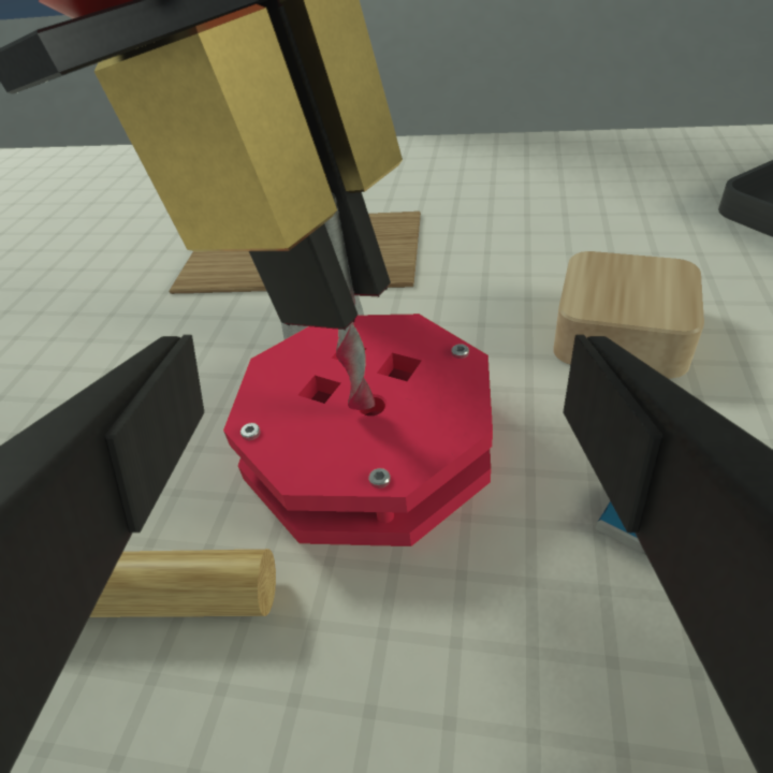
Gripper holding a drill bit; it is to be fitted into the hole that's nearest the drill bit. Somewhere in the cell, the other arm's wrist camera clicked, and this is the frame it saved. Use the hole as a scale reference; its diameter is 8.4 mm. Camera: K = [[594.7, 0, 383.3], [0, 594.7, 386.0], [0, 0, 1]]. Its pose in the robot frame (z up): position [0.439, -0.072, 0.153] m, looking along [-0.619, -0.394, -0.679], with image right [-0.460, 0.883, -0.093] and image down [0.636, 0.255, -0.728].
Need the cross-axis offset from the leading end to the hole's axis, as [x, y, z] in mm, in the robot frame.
[-4.2, 0.8, 0.0]

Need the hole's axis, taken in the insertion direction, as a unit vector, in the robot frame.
[0.00, 0.00, -1.00]

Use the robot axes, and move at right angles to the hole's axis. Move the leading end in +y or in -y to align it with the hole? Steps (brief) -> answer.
Move right ≈ 3.1 mm, along [-0.58, 0.82, 0.00]
Move away from the camera ≈ 3.0 mm, along [-0.82, -0.58, 0.00]
y: 3.1 × 0.82 + 3.0 × -0.58 = 0.8 mm
Answer: +y

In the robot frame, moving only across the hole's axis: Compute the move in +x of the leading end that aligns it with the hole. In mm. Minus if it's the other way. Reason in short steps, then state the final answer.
Move right ≈ 3.1 mm, along [-0.58, 0.82, 0.00]
Move away from the camera ≈ 3.0 mm, along [-0.82, -0.58, 0.00]
x: 3.1 × -0.58 + 3.0 × -0.82 = -4.3 mm
Answer: -4.3

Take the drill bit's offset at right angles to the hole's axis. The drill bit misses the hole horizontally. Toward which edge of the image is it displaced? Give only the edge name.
left

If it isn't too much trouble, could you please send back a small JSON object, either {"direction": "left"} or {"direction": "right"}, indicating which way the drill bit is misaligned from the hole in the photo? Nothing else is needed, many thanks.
{"direction": "left"}

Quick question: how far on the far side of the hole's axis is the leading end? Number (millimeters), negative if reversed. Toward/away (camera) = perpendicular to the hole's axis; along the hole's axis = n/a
-3.0

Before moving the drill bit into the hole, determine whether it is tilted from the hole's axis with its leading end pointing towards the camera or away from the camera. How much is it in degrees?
Away, 2°

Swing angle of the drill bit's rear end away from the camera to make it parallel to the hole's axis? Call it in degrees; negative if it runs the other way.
2

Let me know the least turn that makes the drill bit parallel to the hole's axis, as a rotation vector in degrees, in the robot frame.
[0, -3, 0]
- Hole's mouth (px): (371, 405)
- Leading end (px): (361, 405)
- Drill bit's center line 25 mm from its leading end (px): (348, 343)
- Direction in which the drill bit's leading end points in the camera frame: [0.12, 0.69, 0.71]
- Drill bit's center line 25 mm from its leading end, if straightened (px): (350, 340)
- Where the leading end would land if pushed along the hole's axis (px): (362, 413)
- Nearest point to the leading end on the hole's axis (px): (370, 397)
